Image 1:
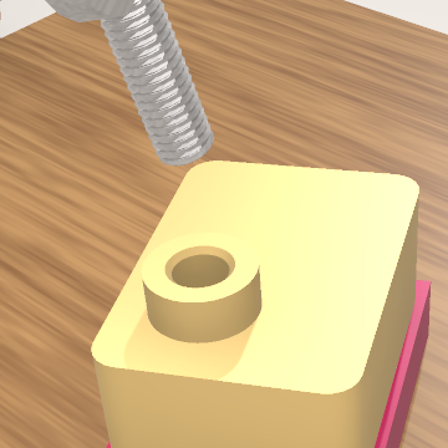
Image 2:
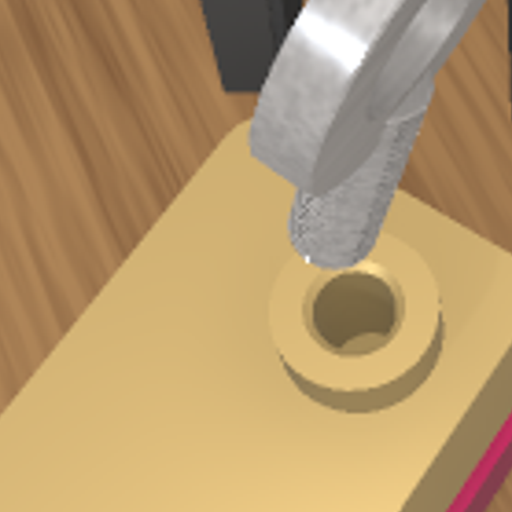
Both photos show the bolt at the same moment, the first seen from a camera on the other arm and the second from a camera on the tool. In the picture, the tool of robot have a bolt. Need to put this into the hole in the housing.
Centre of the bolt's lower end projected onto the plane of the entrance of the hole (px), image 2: x=353, y=307

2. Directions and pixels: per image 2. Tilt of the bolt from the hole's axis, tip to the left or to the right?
Left

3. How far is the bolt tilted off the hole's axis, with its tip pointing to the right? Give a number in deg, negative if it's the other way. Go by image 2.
-13.7
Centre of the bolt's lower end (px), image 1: x=186, y=147
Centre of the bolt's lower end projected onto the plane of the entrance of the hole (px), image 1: x=199, y=266
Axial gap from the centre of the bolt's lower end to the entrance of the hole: 23.8 mm
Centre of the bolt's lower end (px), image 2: x=332, y=230
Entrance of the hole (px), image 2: x=353, y=307
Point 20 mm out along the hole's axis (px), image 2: x=336, y=243
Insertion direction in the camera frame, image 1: [0.09, 0.72, 0.69]
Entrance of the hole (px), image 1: x=199, y=266
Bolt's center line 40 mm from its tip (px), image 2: x=392, y=41
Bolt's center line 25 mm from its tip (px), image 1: x=132, y=14
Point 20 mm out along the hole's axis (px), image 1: x=188, y=167
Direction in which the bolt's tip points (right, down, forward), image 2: [-0.17, 0.51, 0.84]

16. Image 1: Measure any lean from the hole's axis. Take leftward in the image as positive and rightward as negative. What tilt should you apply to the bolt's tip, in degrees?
13.2°

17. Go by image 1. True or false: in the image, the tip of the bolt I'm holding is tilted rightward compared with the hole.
True
